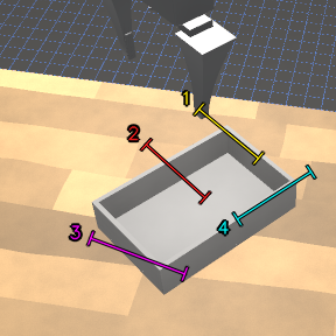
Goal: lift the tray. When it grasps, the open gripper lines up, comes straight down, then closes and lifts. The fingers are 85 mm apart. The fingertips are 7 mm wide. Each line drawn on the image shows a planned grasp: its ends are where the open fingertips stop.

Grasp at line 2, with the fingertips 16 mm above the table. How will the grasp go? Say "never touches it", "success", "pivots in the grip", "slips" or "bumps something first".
success
